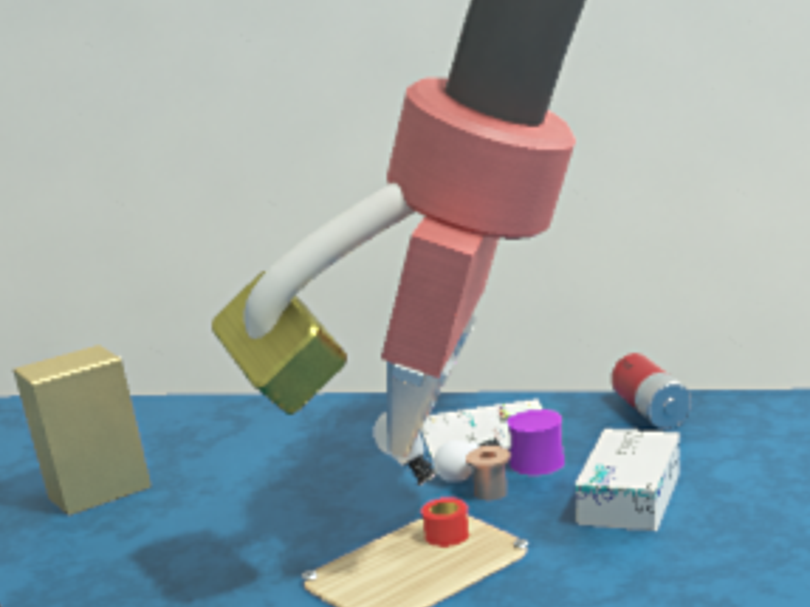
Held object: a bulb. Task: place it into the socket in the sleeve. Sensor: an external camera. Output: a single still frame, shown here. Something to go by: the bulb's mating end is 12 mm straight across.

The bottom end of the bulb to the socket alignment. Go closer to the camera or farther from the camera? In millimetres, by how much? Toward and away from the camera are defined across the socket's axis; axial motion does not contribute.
Hard to tell from this view: somewhere between 8.0 mm closer and 4.0 mm farther. I'd look again from closer, or from another side.

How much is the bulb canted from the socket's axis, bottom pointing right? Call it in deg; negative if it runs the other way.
27

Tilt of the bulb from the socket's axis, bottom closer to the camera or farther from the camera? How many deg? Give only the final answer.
Closer, 23°

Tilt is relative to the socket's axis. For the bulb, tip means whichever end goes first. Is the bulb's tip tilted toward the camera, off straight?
Yes.

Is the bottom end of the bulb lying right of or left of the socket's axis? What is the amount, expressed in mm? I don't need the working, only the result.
Left, 5.7 mm
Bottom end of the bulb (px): (428, 479)
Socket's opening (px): (444, 508)
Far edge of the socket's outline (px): (443, 502)
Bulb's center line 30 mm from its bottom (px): (391, 423)
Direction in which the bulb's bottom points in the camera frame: [0.54, 0.83, 0.15]
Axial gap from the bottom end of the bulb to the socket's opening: 14.7 mm
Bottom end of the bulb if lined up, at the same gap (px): (440, 479)
